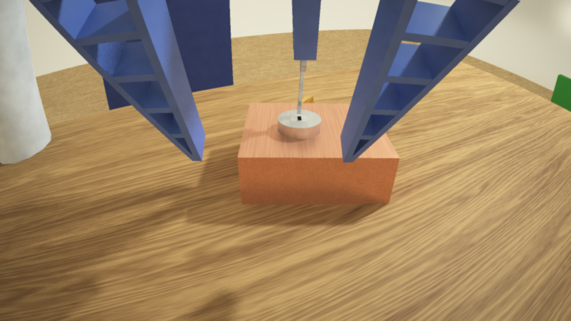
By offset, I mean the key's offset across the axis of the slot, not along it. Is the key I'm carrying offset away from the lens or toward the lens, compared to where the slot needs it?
It's offset away from the lens.
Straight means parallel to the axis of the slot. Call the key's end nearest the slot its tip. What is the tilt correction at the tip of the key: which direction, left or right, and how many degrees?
Right, 3.4°
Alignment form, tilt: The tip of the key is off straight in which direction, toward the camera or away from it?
The tip is off straight by 15.4° toward the camera.
